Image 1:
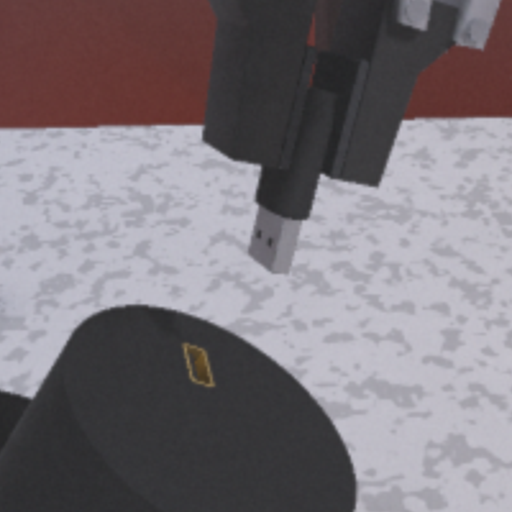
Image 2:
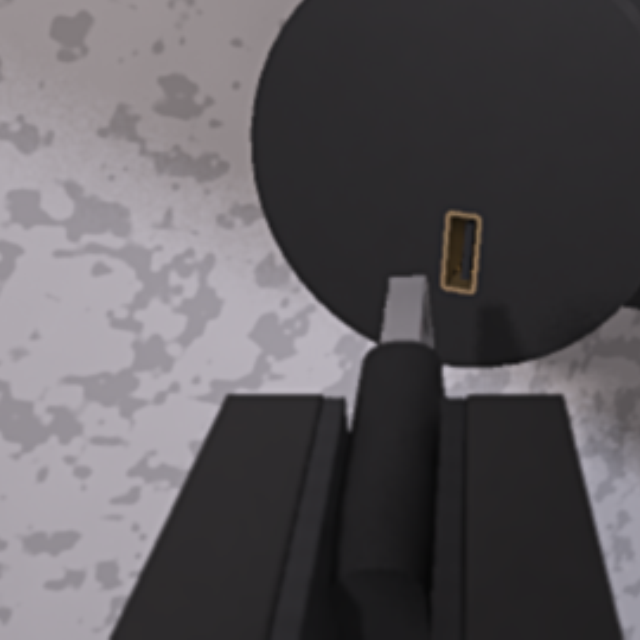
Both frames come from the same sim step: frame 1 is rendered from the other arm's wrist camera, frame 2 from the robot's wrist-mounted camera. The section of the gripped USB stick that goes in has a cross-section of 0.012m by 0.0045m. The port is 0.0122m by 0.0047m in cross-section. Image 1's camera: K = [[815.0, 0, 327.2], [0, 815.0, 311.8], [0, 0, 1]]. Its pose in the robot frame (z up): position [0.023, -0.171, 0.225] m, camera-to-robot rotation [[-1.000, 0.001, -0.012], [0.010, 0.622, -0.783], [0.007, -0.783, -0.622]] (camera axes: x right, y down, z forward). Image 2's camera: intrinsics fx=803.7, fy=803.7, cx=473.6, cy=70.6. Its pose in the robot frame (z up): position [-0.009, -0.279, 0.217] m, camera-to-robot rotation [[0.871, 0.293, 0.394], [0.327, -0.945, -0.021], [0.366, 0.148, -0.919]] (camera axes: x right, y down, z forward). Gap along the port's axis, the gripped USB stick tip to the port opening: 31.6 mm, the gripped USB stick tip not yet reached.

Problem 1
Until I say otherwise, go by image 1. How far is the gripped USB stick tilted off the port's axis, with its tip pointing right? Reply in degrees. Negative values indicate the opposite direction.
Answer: 20.3
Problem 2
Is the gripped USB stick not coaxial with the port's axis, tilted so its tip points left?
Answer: No
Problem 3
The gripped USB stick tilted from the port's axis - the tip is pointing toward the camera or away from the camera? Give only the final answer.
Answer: Toward
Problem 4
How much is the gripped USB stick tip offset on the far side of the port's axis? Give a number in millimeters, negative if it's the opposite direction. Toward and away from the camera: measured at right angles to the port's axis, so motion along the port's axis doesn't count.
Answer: -3.2
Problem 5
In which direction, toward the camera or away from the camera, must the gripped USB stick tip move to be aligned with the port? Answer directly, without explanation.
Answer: Away
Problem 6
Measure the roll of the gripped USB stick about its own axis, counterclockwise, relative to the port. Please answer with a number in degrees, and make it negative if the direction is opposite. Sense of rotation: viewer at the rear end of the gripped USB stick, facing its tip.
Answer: 6.6
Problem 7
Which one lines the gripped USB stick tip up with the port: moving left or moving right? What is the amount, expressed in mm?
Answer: Right, 0.1 mm
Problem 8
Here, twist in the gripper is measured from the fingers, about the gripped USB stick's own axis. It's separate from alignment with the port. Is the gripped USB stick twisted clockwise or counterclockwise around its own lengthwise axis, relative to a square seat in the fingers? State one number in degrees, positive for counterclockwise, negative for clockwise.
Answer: 3.7
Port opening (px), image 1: x=198, y=364
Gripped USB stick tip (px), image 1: x=267, y=264
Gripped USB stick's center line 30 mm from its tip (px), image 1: x=302, y=124
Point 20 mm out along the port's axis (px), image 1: x=243, y=300
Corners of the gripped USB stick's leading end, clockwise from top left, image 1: x=246, y=254, x=264, y=256, x=289, y=275, x=270, y=273
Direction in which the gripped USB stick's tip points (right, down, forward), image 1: [-0.25, 0.92, 0.29]
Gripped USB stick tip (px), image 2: x=412, y=314
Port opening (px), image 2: x=460, y=252
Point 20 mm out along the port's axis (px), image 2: x=425, y=298
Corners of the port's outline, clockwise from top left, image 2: x=450, y=214, x=478, y=218, x=471, y=290, x=444, y=285
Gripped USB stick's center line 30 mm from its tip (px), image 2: x=389, y=535
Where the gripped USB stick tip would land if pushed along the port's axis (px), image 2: x=472, y=238
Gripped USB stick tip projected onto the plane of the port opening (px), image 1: x=193, y=370
